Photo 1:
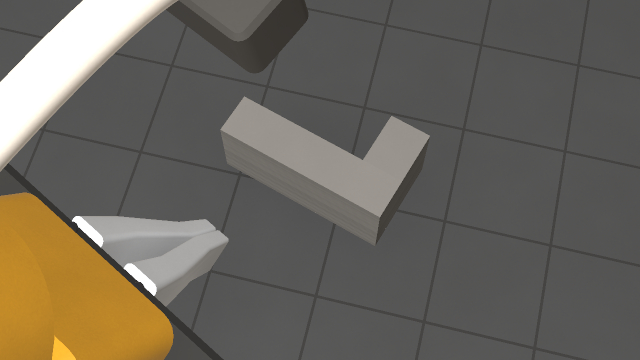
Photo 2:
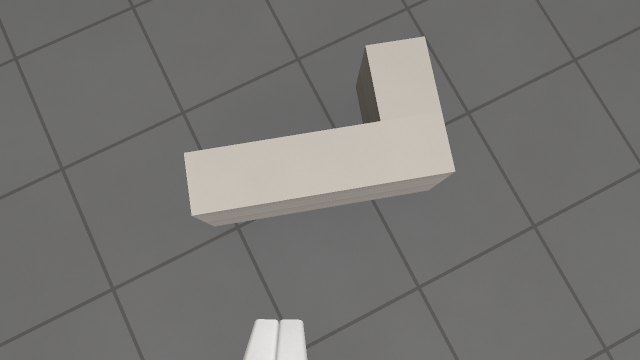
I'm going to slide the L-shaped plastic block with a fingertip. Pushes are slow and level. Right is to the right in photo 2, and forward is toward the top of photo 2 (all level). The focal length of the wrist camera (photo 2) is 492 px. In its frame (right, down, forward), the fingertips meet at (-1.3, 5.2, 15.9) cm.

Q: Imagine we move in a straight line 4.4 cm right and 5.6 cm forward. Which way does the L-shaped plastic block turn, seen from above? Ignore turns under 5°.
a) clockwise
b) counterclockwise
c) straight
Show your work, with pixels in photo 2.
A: The push goes from (279, 341) to (409, 170).
In photo 2, it goes mostly up.
The center of mass is at (337, 154). Projected to the push's height, it's at (336, 158).
The push's line passes right of the center of mass.
Pushing up, right of the center of mass, turns it counterclockwise.
Answer: b

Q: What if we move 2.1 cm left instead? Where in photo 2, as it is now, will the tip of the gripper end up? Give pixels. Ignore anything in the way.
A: (213, 341)

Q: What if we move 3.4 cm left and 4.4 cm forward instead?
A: (181, 204)

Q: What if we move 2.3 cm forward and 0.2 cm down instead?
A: (280, 268)
